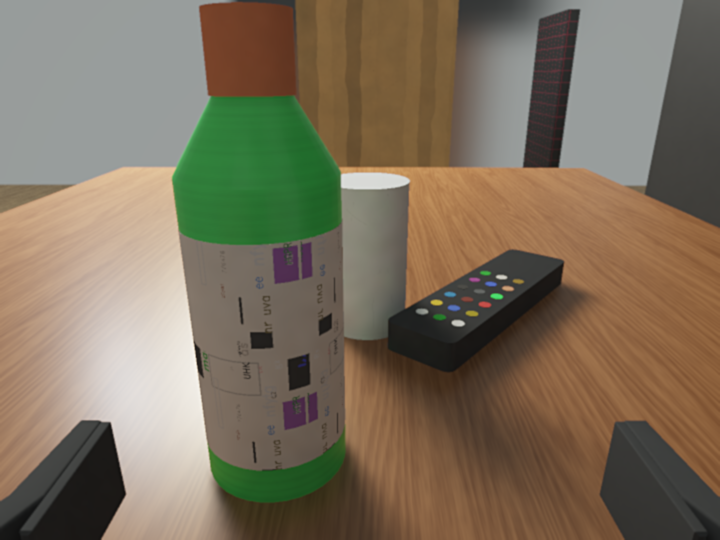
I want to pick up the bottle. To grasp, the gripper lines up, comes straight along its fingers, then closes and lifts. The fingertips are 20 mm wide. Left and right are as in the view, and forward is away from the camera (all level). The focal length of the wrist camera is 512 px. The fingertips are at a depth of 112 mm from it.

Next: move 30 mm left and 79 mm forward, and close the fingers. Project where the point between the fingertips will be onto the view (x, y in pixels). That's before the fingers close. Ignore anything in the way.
[277, 305]

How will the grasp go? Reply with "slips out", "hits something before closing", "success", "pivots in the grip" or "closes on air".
success
